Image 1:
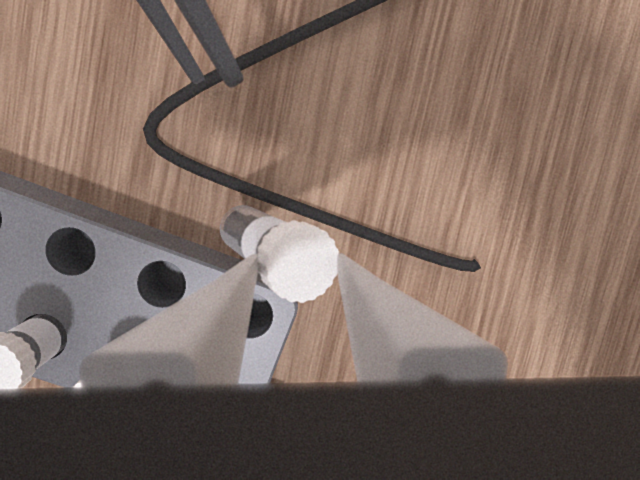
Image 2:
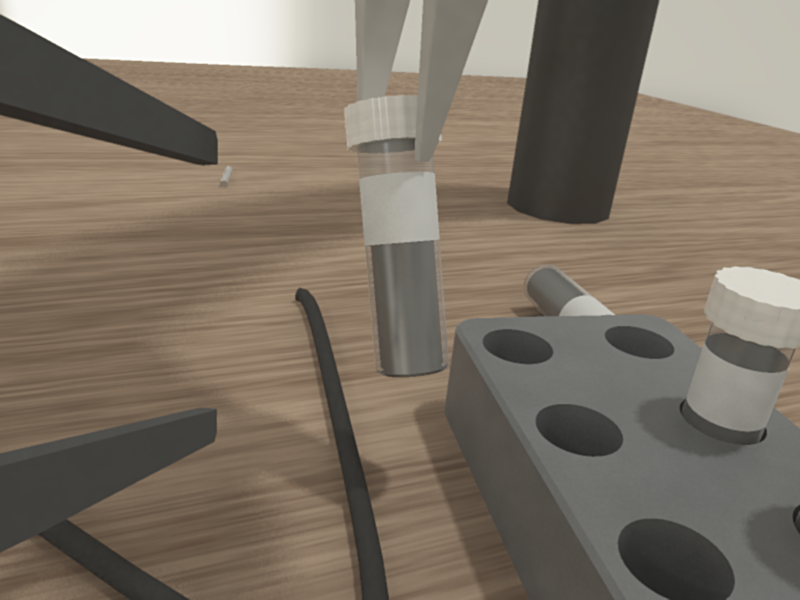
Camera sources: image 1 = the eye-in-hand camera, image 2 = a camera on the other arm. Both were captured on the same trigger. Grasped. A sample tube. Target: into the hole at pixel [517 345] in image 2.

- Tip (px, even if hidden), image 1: [241, 227]
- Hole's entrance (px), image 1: [249, 315]
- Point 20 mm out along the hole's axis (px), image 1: [245, 329]
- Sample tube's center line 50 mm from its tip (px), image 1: [279, 249]
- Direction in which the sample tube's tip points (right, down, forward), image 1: [-0.42, -0.19, 0.89]
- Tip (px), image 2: [412, 370]
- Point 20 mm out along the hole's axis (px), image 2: [528, 289]
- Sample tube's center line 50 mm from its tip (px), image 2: [398, 192]
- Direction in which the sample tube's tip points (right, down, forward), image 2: [0.08, 0.99, 0.08]
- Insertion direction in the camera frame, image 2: [-0.09, 0.90, 0.43]
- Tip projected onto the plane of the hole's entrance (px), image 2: [411, 381]
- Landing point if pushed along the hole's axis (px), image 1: [242, 226]
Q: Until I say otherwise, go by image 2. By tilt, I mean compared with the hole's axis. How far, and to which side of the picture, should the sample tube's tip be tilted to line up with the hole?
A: 12° to the left
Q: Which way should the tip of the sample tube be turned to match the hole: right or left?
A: Left
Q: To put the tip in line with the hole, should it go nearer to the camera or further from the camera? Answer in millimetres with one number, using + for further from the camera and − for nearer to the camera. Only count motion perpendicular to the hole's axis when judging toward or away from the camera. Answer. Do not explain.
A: 31.5
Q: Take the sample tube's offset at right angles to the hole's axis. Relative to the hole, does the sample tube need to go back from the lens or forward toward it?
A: Back from the lens, 31.5 mm.
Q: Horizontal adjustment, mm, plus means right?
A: 30.1 mm
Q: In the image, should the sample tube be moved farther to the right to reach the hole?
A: Yes
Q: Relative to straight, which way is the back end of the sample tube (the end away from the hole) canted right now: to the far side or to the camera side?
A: Far side
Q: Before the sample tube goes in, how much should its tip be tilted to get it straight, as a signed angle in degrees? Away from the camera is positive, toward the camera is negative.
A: +19°
